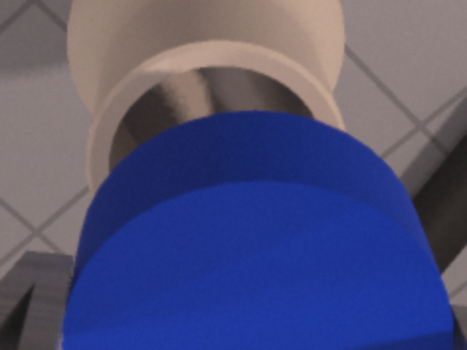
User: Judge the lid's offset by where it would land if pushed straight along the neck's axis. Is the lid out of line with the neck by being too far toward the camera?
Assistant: No
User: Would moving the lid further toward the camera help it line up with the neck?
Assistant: Yes
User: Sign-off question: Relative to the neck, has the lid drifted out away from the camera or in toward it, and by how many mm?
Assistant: Out away from the camera, 4 mm
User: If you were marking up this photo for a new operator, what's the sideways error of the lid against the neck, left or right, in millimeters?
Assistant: Right, 3 mm
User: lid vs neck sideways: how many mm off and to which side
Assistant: 3 mm, right
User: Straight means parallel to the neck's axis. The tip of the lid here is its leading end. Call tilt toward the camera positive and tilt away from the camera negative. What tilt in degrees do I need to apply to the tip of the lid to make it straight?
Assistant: -2°
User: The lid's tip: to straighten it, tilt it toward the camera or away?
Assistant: Away, by 2°.
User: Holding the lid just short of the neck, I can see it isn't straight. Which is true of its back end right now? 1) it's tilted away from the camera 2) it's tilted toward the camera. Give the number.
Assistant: 1
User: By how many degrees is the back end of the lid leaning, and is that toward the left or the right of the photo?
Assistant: 2°, toward the left.
